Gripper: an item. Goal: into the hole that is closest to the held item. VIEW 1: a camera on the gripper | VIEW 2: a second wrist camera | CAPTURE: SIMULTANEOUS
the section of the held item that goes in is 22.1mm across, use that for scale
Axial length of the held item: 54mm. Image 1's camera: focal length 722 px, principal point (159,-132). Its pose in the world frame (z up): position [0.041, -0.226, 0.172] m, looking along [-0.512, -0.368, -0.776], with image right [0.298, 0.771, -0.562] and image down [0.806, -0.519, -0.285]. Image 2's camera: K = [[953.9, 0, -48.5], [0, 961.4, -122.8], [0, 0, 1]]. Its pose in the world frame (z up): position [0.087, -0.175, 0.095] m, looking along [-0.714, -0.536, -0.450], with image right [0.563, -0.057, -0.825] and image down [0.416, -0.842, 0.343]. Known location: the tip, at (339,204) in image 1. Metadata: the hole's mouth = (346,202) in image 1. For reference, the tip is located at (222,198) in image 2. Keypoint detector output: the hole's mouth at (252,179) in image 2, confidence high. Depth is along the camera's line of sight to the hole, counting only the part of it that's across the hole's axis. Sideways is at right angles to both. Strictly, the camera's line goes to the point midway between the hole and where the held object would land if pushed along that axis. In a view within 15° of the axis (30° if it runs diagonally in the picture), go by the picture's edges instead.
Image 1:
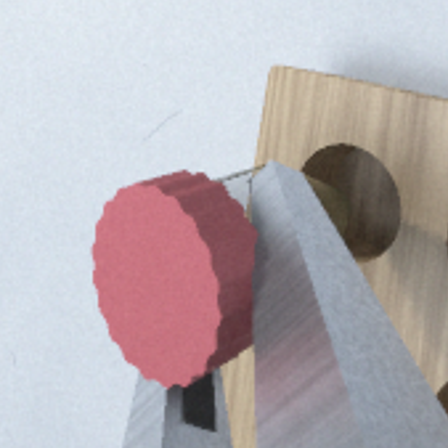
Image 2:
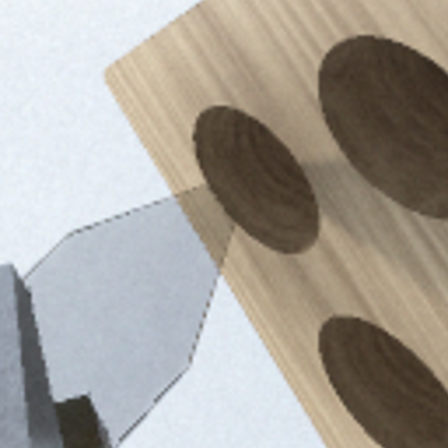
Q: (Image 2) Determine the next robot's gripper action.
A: Tilt the item's tail end 9 degrees toward the top of the picture and 10 degrees nearer to the camera, pivoting on its tip. Move the item 1.1 mm further from the camera. Then push it straight in.
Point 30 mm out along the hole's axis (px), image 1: (285,214)
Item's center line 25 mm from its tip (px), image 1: (264,234)
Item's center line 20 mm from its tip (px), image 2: (124,300)
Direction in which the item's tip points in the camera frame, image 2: [0.75, -0.55, 0.36]
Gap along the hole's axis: 6.7 mm
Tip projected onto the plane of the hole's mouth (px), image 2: (255,175)
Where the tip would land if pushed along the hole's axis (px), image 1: (351,201)
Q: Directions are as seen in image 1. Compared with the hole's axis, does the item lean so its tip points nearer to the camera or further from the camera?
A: Nearer
